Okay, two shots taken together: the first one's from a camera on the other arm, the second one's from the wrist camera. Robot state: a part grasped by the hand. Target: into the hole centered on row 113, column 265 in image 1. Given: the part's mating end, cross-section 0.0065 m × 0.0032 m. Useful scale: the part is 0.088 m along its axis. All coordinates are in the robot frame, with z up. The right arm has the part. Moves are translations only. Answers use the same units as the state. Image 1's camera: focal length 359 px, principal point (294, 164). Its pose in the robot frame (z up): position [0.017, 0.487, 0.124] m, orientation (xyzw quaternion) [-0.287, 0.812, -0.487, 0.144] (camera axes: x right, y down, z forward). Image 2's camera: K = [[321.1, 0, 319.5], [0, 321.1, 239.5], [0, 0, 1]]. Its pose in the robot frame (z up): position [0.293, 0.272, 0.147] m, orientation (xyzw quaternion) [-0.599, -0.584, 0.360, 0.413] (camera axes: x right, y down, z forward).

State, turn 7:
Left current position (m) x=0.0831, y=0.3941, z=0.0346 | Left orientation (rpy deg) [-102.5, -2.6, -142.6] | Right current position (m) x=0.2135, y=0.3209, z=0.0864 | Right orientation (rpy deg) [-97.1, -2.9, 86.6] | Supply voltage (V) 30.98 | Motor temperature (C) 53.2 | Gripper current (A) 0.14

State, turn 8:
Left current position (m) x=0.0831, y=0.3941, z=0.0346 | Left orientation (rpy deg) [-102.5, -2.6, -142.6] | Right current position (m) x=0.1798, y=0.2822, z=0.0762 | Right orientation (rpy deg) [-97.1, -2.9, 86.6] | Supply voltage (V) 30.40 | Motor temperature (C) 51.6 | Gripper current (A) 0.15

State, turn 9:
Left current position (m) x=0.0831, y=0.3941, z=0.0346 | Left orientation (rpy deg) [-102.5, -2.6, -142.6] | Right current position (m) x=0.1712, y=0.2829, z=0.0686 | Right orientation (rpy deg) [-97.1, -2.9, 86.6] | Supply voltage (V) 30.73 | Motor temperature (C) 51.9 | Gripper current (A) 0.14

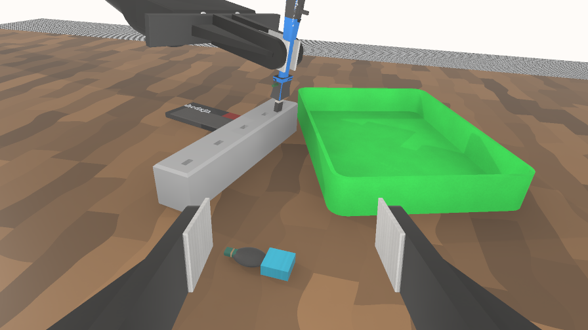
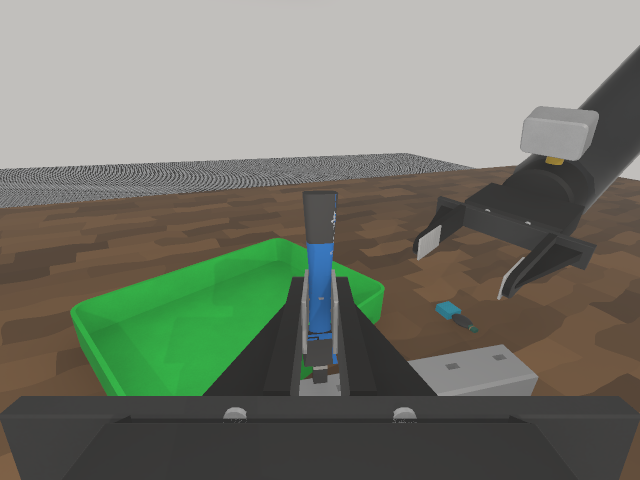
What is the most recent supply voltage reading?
30.73 V
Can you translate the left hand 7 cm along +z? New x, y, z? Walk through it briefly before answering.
Now at x=0.0831, y=0.3941, z=0.0346
Move by x=0.0000, y=0.0000, z=0.0700
x: 0.0831 + 0.0000 = 0.0831
y: 0.3941 + 0.0000 = 0.3941
z: 0.0346 + 0.0700 = 0.1046
=> x=0.0831, y=0.3941, z=0.1046
